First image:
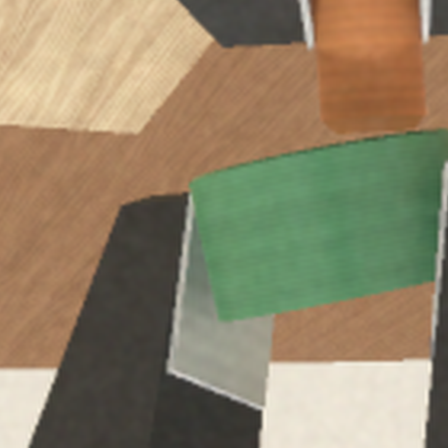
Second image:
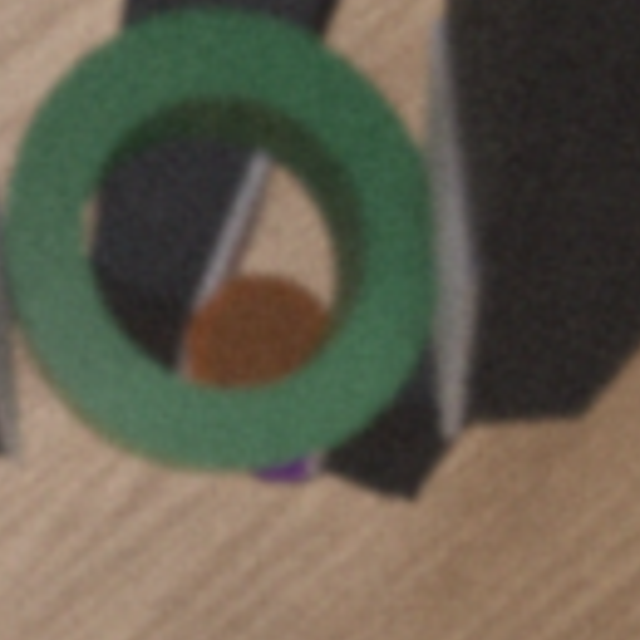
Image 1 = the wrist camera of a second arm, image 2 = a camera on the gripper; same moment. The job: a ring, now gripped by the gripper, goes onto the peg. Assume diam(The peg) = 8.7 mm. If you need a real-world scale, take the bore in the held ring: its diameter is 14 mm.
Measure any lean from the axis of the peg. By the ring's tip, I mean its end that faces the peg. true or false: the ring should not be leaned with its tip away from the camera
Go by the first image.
true
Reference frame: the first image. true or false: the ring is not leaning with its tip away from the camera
false
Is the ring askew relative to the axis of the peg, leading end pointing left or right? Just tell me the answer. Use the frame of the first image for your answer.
left
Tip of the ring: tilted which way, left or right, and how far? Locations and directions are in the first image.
7° to the left
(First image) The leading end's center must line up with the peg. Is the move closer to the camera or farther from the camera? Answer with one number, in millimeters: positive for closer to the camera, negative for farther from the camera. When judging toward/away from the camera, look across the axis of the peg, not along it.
-2.6
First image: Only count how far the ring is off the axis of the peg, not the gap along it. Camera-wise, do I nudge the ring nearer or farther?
farther
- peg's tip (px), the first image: (375, 131)
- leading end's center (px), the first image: (323, 155)
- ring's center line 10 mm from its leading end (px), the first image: (348, 277)
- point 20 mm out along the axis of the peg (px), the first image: (392, 370)
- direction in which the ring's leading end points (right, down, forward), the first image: [-0.20, -0.98, -0.09]
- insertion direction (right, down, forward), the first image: [-0.06, -0.99, -0.15]
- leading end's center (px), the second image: (206, 271)
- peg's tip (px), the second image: (263, 352)
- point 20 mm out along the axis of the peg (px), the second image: (252, 321)
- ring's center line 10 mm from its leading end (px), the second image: (225, 247)
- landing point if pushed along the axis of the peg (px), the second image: (208, 275)
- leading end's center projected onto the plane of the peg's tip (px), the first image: (321, 134)
